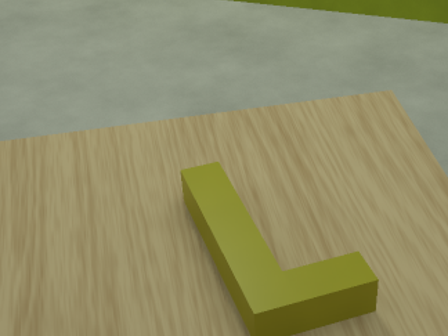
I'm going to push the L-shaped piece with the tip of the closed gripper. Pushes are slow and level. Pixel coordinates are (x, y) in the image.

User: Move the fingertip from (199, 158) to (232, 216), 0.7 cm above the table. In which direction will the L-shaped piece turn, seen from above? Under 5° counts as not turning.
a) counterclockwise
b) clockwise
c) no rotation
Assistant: c
